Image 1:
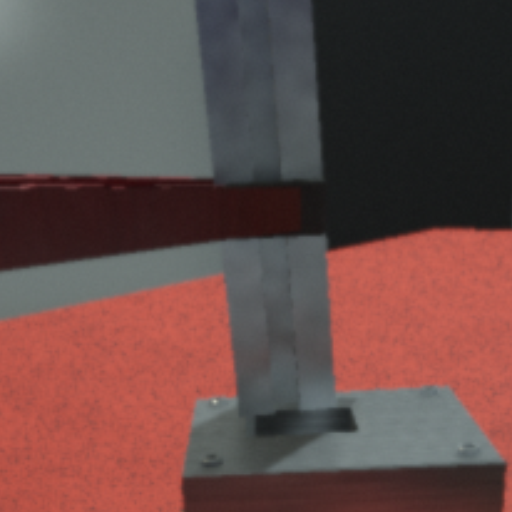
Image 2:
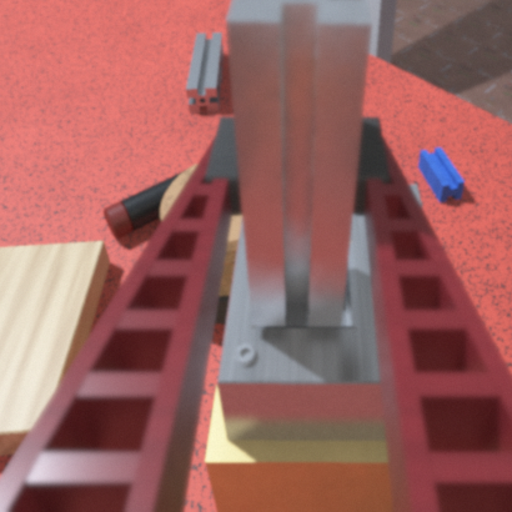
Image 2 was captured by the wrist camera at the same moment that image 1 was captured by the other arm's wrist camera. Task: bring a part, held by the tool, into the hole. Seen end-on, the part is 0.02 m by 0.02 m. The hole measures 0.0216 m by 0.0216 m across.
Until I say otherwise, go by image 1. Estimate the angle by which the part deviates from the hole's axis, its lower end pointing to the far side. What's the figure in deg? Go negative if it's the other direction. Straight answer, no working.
1
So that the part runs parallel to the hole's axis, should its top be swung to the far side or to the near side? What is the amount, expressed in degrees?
far side, 1 degree
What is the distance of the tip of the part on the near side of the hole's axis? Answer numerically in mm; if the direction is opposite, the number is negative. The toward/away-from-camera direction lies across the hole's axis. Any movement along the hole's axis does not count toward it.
-2
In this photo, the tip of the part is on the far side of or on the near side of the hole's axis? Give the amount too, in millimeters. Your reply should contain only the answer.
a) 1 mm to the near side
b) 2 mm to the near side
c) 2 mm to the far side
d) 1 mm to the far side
c
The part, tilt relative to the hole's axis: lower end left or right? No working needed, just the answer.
right
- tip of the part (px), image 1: (285, 398)
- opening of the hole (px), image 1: (304, 416)
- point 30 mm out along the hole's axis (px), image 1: (301, 273)
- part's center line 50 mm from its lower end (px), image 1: (264, 152)
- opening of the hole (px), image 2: (306, 280)
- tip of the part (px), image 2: (297, 285)
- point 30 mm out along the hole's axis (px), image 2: (306, 194)
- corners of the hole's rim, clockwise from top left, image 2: (266, 244), (347, 245), (352, 321), (259, 321)
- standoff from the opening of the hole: 4 mm
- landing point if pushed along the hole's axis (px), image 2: (298, 294)
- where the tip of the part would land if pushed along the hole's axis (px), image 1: (286, 414)
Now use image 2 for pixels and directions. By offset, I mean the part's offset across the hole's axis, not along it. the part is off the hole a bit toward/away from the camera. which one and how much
toward, 4 mm
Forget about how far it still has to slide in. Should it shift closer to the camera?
No
